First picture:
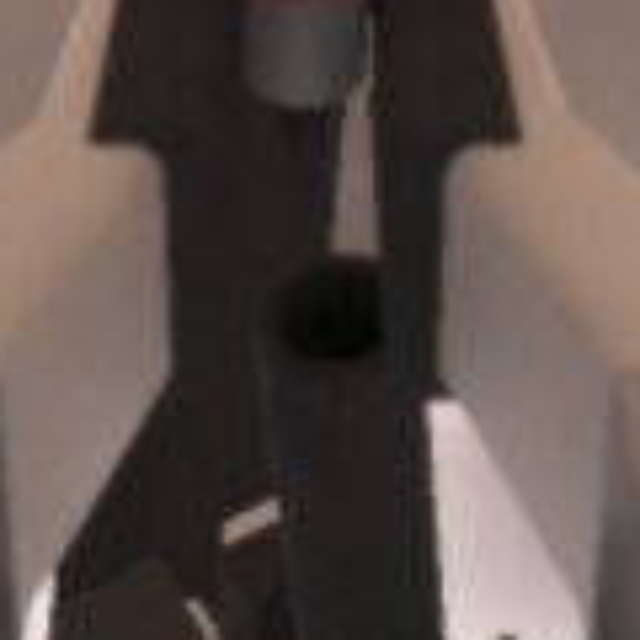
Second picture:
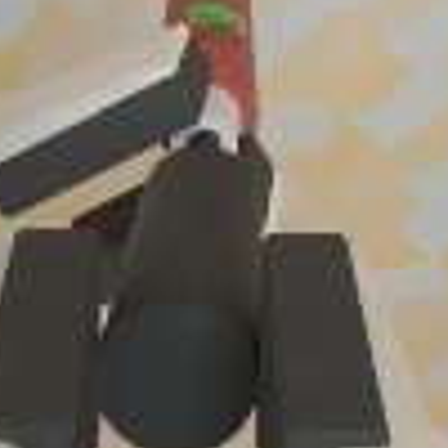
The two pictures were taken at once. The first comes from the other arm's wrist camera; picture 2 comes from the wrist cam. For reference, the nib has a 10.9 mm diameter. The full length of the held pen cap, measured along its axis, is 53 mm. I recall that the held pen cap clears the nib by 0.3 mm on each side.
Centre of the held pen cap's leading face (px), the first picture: (336, 312)
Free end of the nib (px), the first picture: (304, 146)
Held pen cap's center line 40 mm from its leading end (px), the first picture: (367, 597)
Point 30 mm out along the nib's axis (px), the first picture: (304, 401)
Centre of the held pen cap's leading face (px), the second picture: (202, 201)
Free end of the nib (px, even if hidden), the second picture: (203, 166)
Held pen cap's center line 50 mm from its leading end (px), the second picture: (177, 367)
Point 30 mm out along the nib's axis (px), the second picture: (200, 256)
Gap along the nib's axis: 20.7 mm
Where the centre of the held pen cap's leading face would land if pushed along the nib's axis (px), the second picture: (204, 144)
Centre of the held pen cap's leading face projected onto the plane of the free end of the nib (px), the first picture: (338, 132)

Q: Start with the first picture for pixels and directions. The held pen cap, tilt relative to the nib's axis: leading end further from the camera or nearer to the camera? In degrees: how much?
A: Nearer, 1°

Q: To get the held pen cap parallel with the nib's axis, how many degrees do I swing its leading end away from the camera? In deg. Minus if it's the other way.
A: 1

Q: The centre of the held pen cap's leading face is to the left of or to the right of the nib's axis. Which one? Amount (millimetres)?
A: Right, 2.8 mm

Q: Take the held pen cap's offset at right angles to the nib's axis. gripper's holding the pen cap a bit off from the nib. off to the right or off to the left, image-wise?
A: to the right

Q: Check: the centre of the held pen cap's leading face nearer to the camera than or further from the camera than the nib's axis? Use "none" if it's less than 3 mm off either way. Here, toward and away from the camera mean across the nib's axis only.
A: none

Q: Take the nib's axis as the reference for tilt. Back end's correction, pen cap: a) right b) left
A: b

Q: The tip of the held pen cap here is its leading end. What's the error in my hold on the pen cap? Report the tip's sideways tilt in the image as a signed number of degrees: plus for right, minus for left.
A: -5°
